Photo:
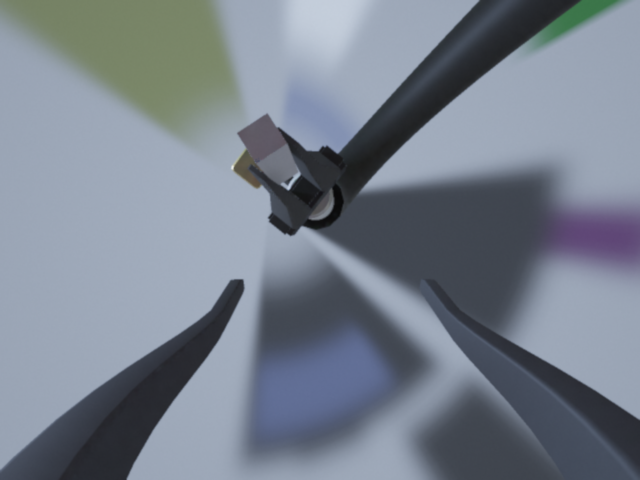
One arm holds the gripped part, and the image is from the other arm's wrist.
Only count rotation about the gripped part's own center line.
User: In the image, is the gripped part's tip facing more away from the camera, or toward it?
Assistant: Toward
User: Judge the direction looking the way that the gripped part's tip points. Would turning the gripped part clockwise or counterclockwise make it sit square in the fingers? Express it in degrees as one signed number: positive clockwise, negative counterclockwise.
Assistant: +19
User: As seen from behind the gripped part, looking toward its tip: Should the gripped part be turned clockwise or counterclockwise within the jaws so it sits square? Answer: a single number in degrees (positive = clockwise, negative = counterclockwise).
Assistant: +19
